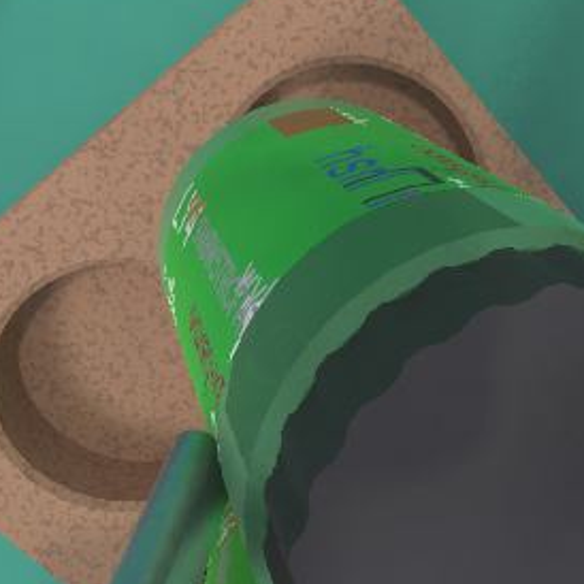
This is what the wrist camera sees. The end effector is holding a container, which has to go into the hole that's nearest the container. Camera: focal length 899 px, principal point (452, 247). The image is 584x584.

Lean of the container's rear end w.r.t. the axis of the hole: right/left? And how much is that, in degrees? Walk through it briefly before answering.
Leading end at (308, 241)
50 mm back along its center line: (381, 328)
If it were straight, that would be at (308, 318)
The difference has a component of 73.1 px right
At about 6.08 px/mm, that's 73.1 / 6.08 = 12.0 mm
Its rear end leans asin(12.0 / 50) = 14° that way, so its leading end points left
=> right, 14°

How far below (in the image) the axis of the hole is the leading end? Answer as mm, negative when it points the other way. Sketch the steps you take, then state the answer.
Leading end at (308, 241), hole at (351, 197)
Gap along the axis ≈ 27.4 mm
Pushed straight in, it lands at (308, 213)
Its miss has a component of 14.9 px down in the image
Scale that way ≈ 3.98 px/mm
Offset = 14.9 / 3.98 = 3.7 mm
=> +3.7

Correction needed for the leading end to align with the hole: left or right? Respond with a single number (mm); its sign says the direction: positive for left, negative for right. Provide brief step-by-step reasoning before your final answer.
Leading end at (308, 241), hole at (351, 197)
Gap along the axis ≈ 27.4 mm
Pushed straight in, it lands at (308, 213)
Its miss has a component of 43.8 px left
Scale that way ≈ 4.1 px/mm
Offset = 43.8 / 4.1 = 10.7 mm
=> -10.7

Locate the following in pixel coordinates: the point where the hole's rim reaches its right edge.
(481, 193)

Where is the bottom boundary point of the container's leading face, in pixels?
(312, 364)

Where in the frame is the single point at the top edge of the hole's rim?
(348, 63)

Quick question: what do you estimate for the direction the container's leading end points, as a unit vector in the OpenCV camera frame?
[-0.39, -0.30, 0.87]

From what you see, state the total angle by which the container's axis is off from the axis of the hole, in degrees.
14°
